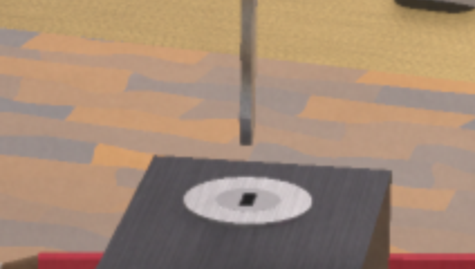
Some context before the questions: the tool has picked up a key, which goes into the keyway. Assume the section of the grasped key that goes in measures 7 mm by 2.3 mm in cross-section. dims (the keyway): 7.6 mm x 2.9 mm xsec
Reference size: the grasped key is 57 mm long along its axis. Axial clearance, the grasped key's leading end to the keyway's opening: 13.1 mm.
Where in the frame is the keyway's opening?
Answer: [248, 199]

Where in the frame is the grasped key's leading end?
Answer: [246, 143]

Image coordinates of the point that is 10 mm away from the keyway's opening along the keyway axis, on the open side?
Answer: [248, 152]

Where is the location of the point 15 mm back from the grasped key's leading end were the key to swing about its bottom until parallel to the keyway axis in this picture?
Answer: [247, 71]

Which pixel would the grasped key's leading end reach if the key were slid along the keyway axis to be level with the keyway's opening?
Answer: [245, 205]

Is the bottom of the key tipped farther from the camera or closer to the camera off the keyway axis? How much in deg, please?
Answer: 0°

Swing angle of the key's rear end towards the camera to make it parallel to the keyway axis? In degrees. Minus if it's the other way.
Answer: 0

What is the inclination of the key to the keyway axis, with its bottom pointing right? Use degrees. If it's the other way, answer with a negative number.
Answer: 0

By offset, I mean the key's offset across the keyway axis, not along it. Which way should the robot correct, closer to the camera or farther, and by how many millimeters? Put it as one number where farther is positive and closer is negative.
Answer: +3 mm

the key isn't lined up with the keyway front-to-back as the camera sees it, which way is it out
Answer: forward, toward the camera

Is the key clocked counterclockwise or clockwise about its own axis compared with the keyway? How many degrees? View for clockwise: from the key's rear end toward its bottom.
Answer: Can't tell exactly from this view: somewhere between 8° clockwise and 22° counterclockwise. A closer look or another angle would help.
